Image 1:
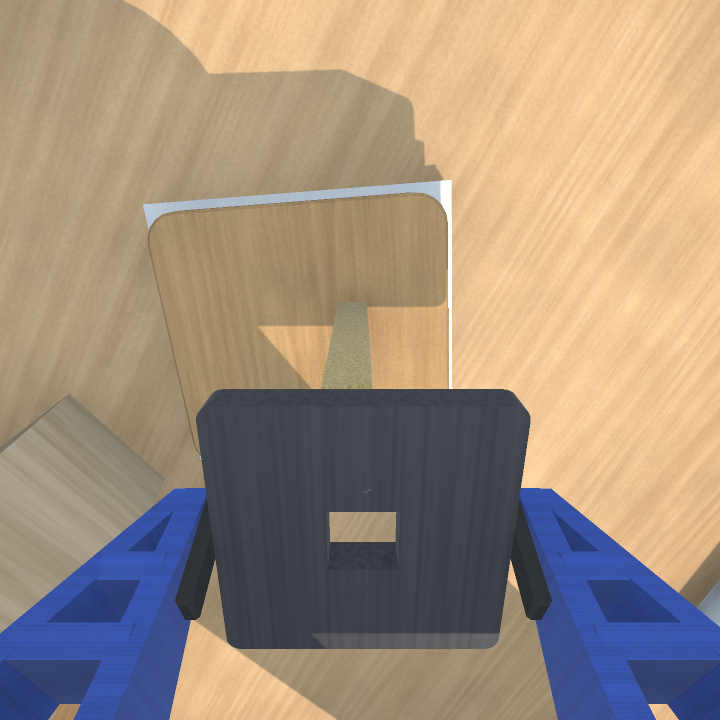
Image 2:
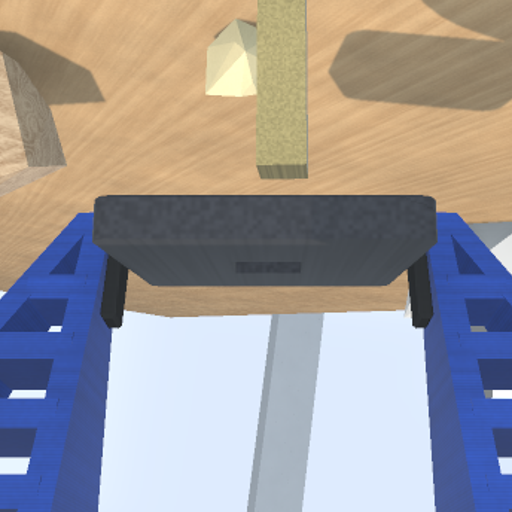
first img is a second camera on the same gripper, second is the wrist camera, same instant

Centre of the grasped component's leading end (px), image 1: x=362, y=515
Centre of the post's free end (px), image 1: x=348, y=408
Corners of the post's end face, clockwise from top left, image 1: x=321, y=387, x=371, y=383, x=374, y=428, x=326, y=431
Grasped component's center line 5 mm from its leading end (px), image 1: x=363, y=540
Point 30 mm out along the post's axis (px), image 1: x=341, y=542
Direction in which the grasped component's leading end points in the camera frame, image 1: [0.00, -0.35, 0.94]
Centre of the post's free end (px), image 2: x=282, y=172
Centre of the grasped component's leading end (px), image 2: x=267, y=231
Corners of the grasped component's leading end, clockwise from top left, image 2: x=90, y=194, x=439, y=194, x=386, y=256, x=153, y=256
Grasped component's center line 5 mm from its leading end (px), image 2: x=267, y=265
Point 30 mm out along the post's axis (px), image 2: x=283, y=358
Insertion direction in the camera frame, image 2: [0.00, -0.98, 0.21]
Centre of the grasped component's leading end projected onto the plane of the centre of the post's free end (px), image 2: x=268, y=149
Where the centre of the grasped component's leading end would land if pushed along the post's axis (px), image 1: x=362, y=466
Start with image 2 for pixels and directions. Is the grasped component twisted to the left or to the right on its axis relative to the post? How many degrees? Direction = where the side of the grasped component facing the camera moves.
4 deg right
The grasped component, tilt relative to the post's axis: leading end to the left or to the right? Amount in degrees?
0 deg
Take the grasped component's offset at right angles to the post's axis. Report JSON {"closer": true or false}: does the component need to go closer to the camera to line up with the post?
{"closer": false}
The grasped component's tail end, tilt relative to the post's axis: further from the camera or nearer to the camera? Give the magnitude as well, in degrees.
0 deg
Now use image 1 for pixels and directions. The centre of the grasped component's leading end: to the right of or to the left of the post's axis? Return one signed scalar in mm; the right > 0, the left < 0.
+2.4
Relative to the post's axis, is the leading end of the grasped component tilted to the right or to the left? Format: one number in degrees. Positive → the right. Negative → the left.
0
